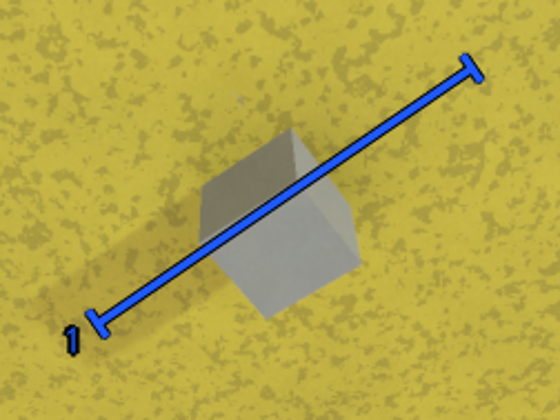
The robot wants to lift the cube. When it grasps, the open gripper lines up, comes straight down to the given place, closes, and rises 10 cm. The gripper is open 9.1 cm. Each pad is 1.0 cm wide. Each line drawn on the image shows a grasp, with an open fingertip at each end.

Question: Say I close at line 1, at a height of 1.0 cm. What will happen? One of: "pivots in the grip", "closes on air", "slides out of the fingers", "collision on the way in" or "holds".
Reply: holds
